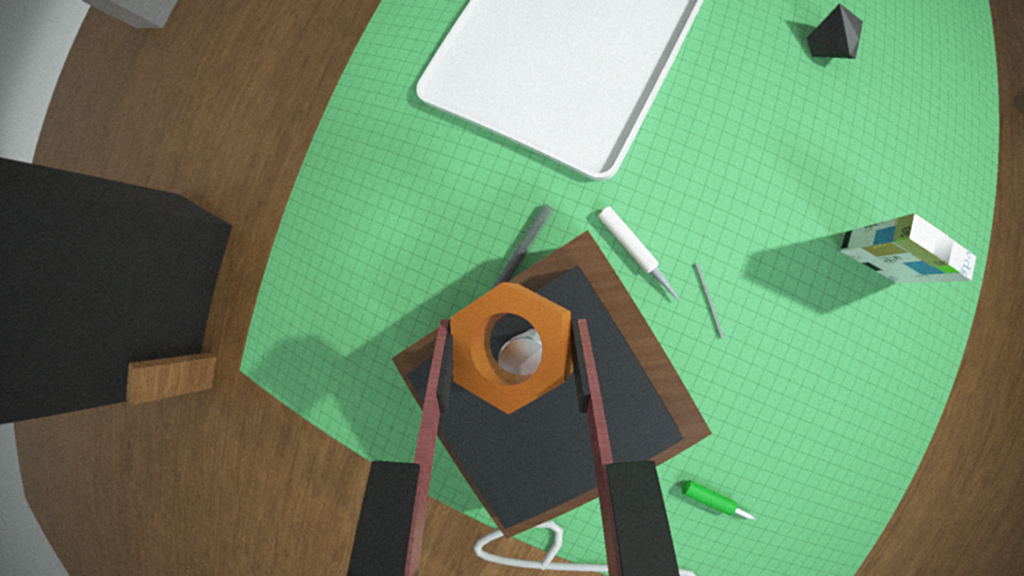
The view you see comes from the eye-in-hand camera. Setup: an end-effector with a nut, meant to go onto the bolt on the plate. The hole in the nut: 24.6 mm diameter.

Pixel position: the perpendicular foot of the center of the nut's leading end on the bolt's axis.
(516, 370)

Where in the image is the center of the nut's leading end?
(520, 342)

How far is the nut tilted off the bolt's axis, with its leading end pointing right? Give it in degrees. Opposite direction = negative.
3

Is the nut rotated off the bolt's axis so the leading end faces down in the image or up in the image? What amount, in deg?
0 degrees

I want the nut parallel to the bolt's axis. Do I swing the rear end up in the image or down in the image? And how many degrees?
0 degrees

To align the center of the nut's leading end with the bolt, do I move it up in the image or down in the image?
down

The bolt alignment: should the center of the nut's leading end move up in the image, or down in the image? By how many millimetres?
down, 10.7 mm

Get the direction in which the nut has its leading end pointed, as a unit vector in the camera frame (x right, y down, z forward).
[0.26, 0.03, 0.96]

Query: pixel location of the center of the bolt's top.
(524, 364)

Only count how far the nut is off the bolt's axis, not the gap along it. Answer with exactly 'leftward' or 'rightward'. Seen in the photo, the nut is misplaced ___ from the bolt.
rightward

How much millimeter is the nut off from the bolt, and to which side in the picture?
1.5 mm to the right

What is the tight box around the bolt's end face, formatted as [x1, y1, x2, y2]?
[498, 338, 550, 390]

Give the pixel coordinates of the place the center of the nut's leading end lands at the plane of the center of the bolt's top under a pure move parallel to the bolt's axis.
(527, 338)

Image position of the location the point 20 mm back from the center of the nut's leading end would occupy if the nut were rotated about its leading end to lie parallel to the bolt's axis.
(508, 349)
